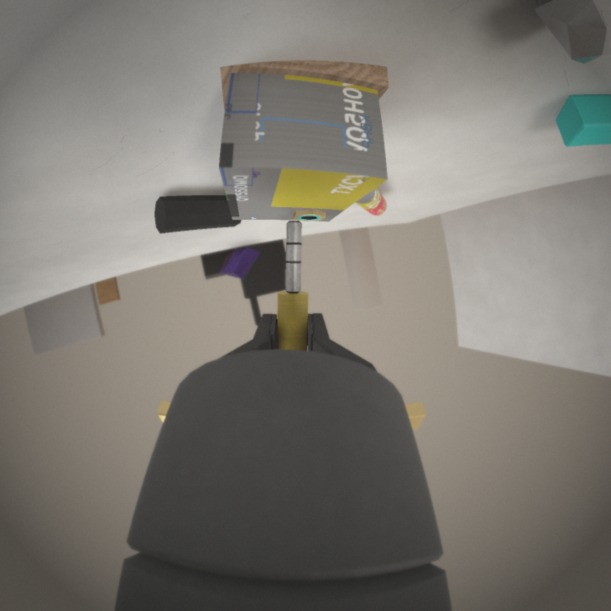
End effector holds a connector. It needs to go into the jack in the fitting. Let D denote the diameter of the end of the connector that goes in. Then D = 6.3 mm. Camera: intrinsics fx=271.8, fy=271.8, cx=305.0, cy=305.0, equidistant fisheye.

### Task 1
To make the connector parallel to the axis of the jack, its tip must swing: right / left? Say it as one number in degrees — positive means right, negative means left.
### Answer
-2
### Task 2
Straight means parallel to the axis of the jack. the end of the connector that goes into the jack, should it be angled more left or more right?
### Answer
left
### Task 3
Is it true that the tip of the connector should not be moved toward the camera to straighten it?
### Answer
Yes
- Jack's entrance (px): [309, 217]
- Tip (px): [294, 221]
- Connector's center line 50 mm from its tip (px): [292, 338]
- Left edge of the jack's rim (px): [300, 217]
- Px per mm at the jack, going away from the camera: 0.6
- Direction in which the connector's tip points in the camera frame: [0.02, -0.98, -0.19]
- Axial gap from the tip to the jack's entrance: 1.4 mm
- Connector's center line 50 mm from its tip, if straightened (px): [295, 341]
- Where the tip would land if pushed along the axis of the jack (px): [294, 217]
